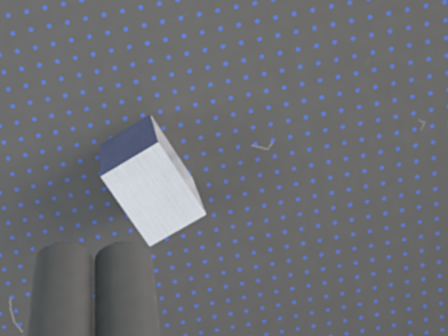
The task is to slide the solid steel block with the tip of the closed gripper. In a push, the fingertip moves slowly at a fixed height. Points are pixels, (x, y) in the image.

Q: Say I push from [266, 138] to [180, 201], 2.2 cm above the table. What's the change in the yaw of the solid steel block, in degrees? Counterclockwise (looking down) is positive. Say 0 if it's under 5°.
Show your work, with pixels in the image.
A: In the image, it goes mostly left.
The center of mass is at [150, 177].
The push's line passes below the center of mass.
Pushing left, below the center of mass, turns it clockwise.
Answer: -43
